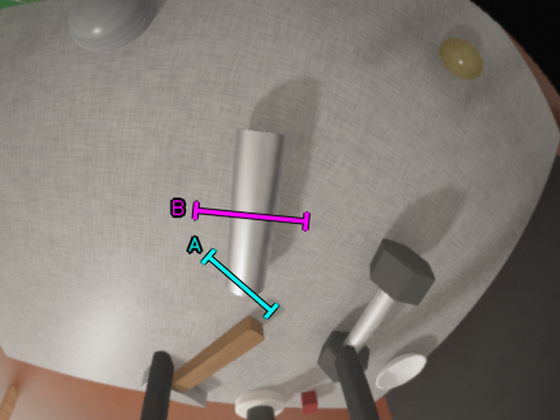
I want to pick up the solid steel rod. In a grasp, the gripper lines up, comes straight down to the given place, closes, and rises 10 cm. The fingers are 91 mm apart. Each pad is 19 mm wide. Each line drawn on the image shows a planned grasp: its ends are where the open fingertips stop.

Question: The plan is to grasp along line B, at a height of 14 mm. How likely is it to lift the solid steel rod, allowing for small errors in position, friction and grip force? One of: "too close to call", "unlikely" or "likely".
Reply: likely
